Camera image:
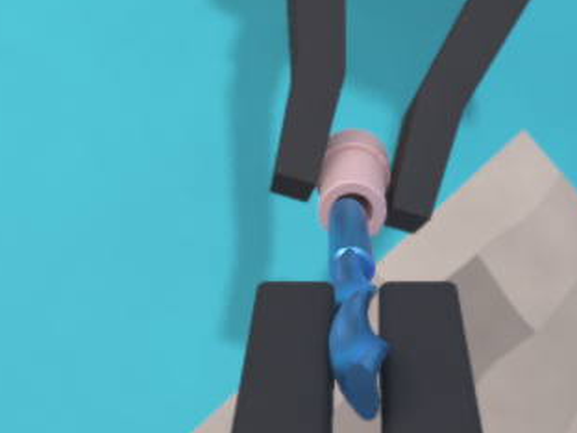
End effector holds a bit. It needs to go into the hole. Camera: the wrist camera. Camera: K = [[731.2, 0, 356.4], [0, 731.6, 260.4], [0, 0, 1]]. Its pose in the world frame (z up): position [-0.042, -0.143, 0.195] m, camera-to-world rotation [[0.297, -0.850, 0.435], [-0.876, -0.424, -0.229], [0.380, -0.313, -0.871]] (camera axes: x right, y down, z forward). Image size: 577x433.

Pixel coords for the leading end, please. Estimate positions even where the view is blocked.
(346, 215)
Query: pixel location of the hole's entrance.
(352, 213)
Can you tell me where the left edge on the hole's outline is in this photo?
(331, 212)
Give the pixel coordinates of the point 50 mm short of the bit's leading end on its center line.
(357, 334)
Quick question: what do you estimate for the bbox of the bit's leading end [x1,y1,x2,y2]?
[331, 201, 361, 230]
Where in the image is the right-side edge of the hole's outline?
(372, 213)
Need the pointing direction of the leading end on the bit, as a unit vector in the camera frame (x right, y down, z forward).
[-0.04, -0.34, 0.94]
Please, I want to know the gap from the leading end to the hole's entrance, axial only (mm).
3.9 mm
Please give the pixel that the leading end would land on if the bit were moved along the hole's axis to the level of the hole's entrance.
(347, 207)
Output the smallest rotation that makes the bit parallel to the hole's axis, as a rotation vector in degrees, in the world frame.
[1, -8, 2]
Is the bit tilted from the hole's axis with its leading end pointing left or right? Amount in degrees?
Left, 2 deg
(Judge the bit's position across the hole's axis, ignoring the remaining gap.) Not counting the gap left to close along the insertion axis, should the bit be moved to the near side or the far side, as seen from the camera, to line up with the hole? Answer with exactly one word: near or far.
far
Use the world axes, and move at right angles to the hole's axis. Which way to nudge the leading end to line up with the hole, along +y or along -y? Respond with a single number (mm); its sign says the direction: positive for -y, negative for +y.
1.4
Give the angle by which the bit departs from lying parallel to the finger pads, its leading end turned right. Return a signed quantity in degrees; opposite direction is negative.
-2
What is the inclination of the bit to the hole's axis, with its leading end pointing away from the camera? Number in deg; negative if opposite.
8
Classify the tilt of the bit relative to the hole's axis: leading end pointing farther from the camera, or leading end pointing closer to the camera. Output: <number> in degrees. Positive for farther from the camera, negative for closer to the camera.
8
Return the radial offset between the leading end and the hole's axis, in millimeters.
1.5 mm
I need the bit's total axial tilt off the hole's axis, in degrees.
8 deg
